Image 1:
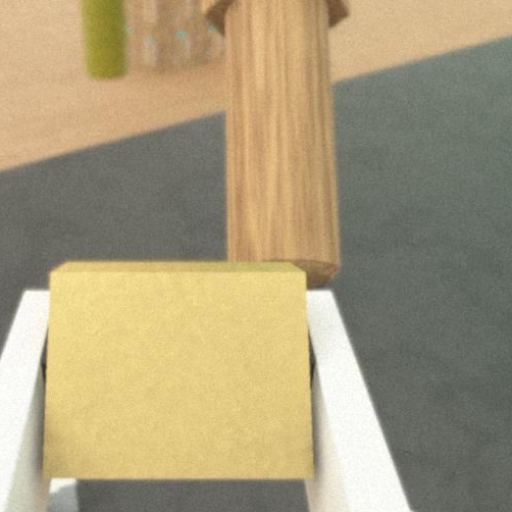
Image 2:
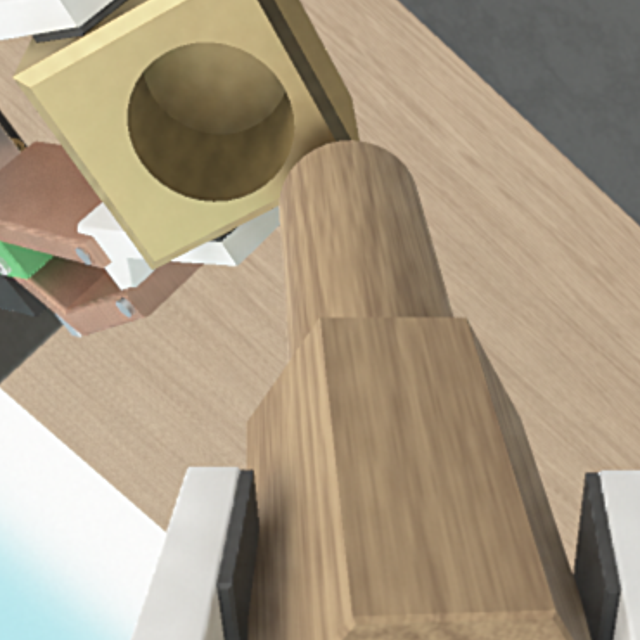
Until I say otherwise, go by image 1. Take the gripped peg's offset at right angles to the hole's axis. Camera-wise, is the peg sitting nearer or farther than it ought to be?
farther

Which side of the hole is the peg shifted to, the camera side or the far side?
The far side, 15.8 mm.

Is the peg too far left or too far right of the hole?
right
